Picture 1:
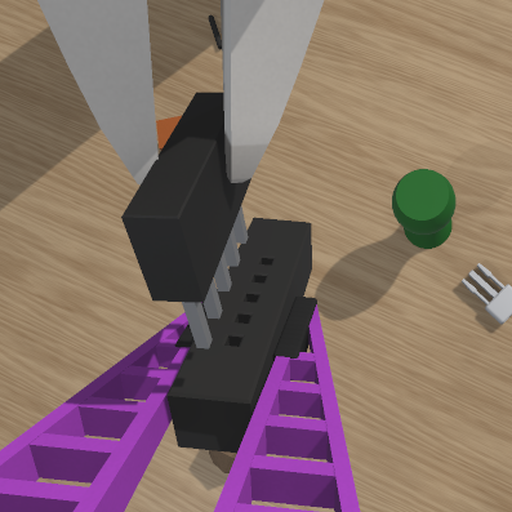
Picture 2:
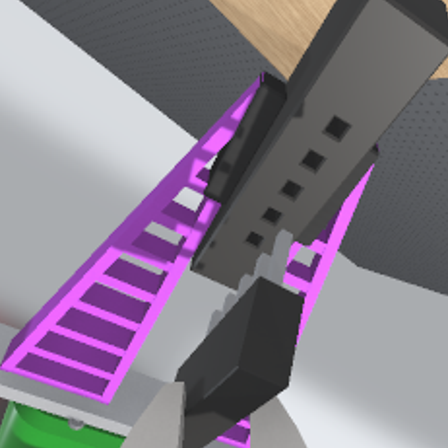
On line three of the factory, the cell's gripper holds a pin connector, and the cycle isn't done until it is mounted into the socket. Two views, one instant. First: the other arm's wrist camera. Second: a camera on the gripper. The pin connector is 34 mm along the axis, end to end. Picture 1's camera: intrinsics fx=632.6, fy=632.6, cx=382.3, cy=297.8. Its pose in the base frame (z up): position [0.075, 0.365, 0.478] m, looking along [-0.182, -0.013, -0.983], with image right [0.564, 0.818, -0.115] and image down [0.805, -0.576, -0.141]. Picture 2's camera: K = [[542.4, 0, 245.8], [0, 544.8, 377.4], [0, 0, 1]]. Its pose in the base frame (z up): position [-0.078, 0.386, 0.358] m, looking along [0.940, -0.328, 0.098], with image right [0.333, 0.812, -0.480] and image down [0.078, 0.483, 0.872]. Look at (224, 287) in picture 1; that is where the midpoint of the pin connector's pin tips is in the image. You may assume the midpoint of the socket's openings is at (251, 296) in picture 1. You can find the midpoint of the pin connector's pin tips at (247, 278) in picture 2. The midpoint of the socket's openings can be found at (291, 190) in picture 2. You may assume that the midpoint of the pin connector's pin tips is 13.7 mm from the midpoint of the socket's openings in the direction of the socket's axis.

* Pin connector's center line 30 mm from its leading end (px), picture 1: (193, 165)
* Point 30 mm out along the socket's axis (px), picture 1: (240, 186)
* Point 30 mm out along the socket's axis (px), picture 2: (283, 296)
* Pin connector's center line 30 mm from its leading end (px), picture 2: (216, 400)
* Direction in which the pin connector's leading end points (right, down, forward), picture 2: [0.20, -0.85, 0.49]
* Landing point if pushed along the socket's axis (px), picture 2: (253, 235)
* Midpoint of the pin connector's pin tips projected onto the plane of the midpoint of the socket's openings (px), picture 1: (230, 336)
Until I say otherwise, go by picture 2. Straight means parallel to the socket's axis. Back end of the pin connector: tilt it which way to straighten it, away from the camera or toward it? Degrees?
Toward the camera, 5°
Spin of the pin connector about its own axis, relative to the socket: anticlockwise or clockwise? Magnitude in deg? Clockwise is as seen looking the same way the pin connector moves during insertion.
Anticlockwise, 1°
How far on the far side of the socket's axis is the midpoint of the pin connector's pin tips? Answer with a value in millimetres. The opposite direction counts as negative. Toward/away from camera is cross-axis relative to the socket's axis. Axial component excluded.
13.1
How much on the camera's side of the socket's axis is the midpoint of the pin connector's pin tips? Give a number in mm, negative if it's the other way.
-13.1
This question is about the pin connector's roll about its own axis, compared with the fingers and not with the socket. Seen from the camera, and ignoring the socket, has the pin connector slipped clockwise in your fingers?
Yes
